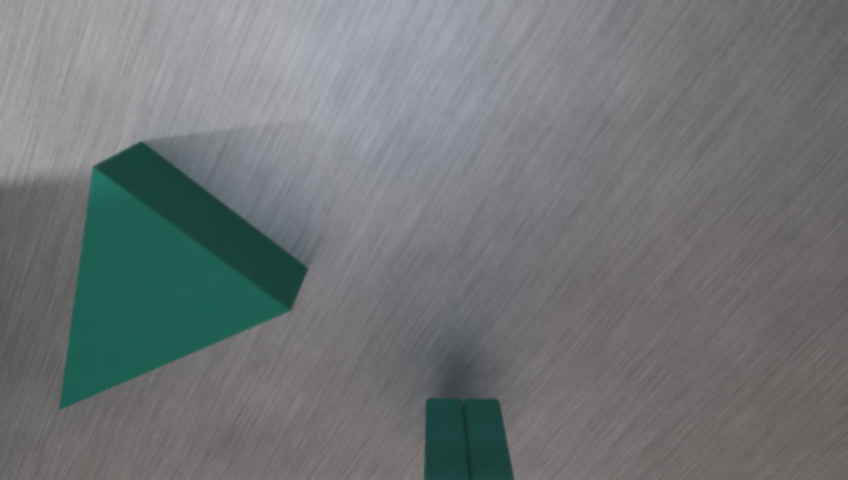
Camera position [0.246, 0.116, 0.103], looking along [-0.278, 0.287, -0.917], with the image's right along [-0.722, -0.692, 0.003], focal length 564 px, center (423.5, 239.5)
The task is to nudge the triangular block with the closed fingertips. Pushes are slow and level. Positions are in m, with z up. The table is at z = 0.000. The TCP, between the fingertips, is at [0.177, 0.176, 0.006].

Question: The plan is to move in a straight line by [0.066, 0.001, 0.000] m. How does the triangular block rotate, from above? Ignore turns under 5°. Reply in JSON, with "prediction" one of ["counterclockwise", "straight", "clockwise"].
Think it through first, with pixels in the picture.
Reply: The push goes from [460, 439] to [213, 255].
In the picture, it goes mostly left.
The center of mass is at [166, 281]. Projected to the push's height, it's at [172, 275].
The push's line passes above the center of mass.
Pushing left, above the center of mass, turns it counterclockwise.
Answer: {"prediction": "counterclockwise"}
